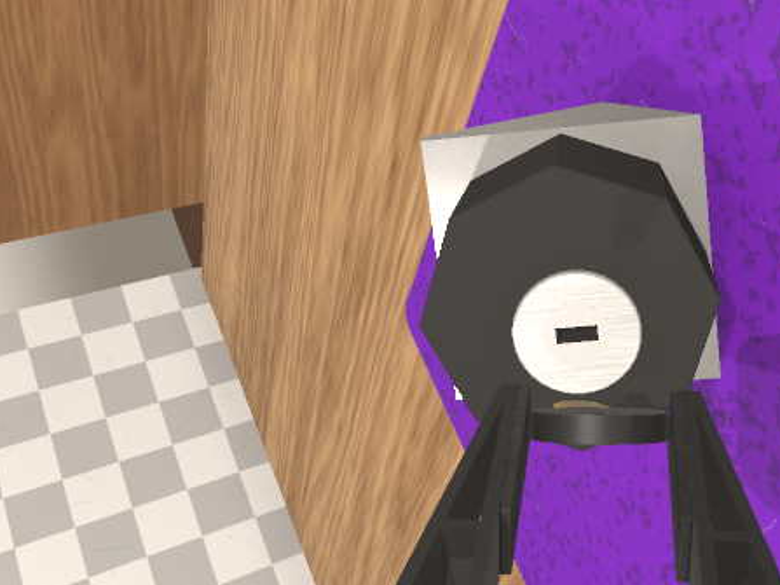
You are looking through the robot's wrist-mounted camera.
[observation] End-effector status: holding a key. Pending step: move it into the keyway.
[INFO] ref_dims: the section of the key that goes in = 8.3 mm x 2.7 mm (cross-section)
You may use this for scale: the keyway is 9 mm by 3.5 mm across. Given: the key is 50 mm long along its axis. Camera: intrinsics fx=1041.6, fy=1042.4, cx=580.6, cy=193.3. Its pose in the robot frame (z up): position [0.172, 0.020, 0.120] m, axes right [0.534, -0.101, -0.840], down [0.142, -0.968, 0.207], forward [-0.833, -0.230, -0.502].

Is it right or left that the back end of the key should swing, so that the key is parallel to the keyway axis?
left
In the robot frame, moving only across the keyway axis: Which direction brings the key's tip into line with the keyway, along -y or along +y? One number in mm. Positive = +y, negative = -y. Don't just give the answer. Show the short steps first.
Move right ≈ 0.5 mm, along [0.55, -0.17, -0.82]
Move to the far side ≈ 1.3 mm, along [-0.10, -0.98, 0.15]
y: 0.5 × -0.17 + 1.3 × -0.98 = -1.4 mm
Answer: -1.4
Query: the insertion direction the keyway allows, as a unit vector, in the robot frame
[-0.83, 0.00, -0.56]
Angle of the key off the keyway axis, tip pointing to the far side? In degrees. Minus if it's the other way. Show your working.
Tip at (568, 408)
30 mm back along its center line: (589, 419)
If it were straight, that would be at (561, 496)
The difference has a component of 70.5 px to the near side
At about 6.17 px/mm, that's 70.5 / 6.17 = 11.4 mm
Its back end leans asin(11.4 / 30) = 22° that way, so its tip points to the far side
Answer: 22
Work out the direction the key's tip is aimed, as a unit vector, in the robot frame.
[-0.86, -0.36, -0.37]
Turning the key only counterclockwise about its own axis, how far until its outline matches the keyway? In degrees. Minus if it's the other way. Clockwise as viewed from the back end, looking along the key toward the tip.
7
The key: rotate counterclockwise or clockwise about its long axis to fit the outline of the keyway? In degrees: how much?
7° counterclockwise
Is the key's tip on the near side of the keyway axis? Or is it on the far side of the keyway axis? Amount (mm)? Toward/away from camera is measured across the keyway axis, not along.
1.3 mm to the near side
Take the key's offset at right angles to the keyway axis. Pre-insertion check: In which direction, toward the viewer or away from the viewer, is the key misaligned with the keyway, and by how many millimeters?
Toward the viewer, 1.3 mm
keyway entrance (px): (576, 334)
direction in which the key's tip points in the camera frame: [-0.12, 0.15, 0.98]
